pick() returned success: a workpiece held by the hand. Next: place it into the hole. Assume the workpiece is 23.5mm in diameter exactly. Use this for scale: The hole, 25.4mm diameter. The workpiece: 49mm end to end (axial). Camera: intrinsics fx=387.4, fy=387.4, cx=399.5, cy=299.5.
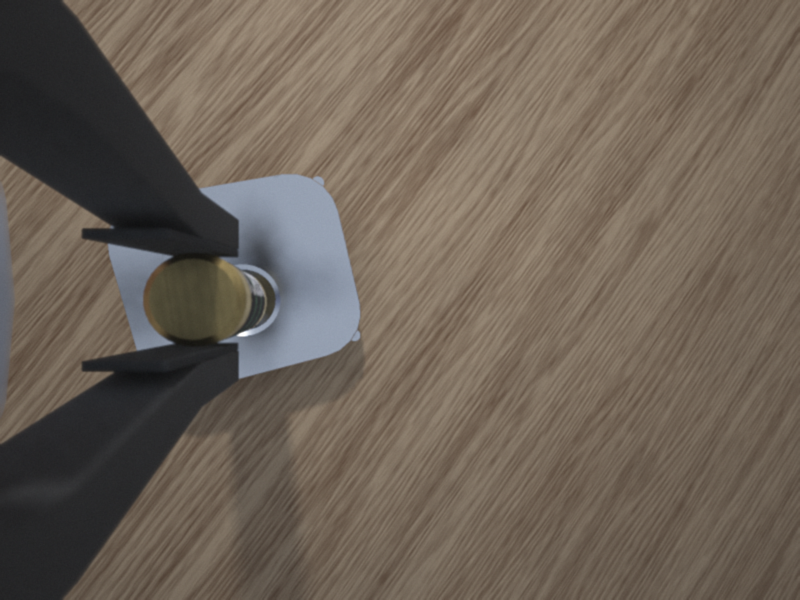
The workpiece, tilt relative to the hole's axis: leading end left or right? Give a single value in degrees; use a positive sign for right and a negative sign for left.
-1

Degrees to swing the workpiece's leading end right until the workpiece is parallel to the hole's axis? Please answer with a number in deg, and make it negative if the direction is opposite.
1

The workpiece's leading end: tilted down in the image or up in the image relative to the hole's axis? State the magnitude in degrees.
4° down

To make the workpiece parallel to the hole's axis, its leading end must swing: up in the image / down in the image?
Up
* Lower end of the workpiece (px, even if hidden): [233, 302]
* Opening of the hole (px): [243, 300]
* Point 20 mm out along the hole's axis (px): [232, 302]
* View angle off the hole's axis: 11°
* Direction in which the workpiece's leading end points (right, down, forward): [-0.22, 0.02, 0.97]
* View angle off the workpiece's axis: 10°

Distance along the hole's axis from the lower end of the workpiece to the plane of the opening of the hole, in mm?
Can't tell exactly when looking along the axis: probably 12 to 31 mm. A side view would settle it.
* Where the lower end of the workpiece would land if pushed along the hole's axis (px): [243, 300]
